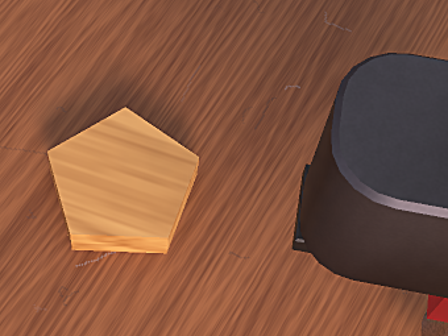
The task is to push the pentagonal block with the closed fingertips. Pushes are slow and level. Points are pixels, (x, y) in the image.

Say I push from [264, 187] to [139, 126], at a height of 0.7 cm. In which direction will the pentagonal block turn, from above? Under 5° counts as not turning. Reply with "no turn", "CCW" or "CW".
CCW
